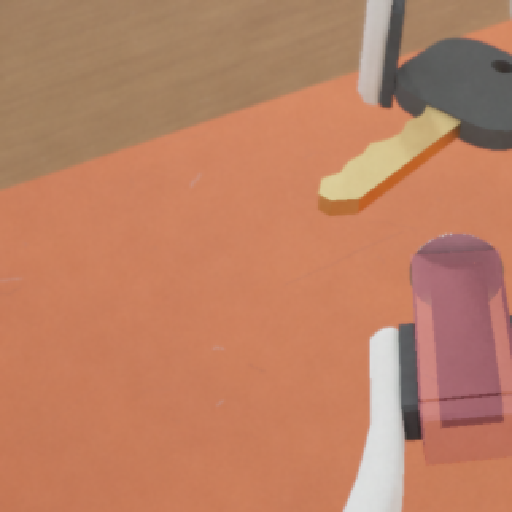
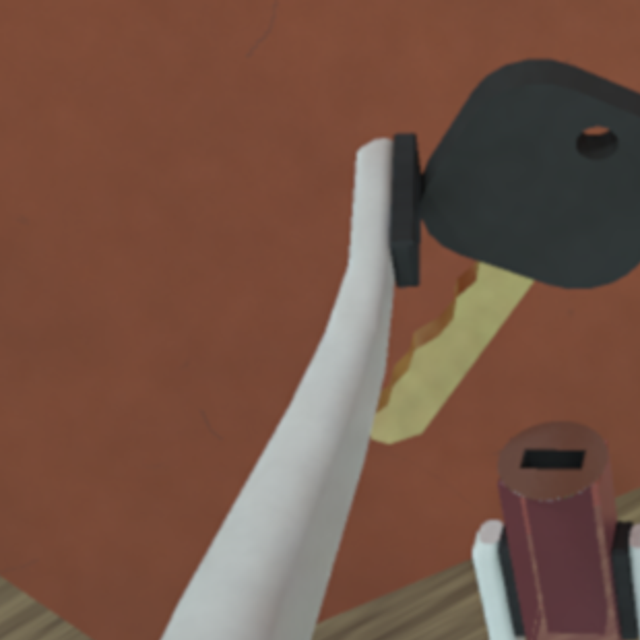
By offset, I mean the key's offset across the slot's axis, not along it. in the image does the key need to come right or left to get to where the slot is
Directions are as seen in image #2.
right
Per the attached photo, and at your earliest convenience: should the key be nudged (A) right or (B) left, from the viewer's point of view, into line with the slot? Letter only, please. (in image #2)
A
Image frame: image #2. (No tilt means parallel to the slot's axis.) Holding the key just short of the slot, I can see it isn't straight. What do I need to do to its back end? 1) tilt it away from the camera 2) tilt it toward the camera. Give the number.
1
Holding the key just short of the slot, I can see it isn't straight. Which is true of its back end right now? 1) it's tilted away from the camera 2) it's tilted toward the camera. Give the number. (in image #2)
2
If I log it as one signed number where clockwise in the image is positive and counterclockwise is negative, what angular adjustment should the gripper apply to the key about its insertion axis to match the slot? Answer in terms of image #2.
13°
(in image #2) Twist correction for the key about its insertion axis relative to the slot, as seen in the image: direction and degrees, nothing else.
clockwise 13°
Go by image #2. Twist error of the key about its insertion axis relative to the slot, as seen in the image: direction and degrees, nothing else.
counterclockwise 13°
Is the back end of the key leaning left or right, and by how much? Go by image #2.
Right, 33°
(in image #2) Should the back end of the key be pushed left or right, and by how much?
Left, 33°
